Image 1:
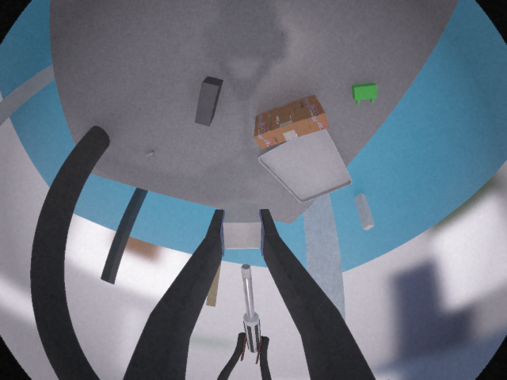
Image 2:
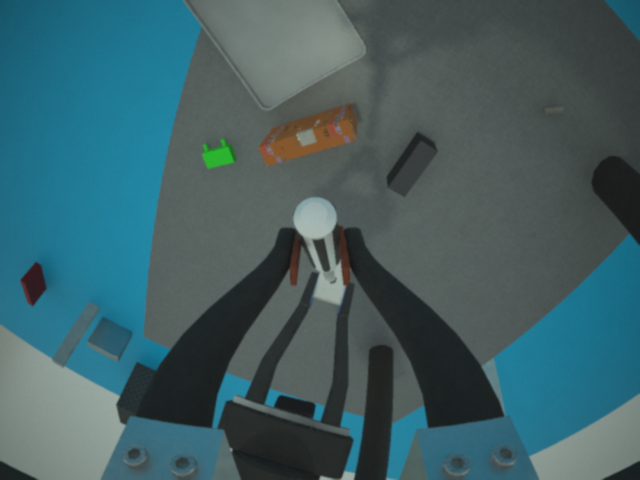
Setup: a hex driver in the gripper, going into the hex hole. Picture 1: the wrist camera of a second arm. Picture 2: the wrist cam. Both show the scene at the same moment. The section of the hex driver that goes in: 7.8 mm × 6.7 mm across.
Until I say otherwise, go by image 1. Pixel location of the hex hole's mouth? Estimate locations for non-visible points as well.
(243, 237)
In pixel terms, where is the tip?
(245, 266)
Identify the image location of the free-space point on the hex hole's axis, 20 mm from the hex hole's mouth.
(243, 259)
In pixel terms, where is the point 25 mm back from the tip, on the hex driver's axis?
(248, 289)
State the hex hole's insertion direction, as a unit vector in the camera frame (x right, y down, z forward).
[0.01, -0.97, -0.24]
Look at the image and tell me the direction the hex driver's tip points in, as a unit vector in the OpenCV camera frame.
[-0.05, -0.97, -0.22]
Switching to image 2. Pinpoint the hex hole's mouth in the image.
(332, 279)
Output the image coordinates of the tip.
(330, 277)
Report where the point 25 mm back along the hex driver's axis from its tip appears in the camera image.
(328, 271)
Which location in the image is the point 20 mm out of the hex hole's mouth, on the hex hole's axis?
(332, 275)
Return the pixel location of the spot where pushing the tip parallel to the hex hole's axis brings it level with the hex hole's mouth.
(329, 282)
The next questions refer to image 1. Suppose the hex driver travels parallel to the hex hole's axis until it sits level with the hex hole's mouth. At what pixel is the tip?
(245, 239)
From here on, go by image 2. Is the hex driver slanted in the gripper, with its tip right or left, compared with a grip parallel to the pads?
Right
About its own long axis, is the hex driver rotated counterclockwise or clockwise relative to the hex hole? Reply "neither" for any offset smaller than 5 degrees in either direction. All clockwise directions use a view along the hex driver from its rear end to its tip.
Counterclockwise
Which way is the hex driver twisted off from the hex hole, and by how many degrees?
Counterclockwise, 17°
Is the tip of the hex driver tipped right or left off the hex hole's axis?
Right
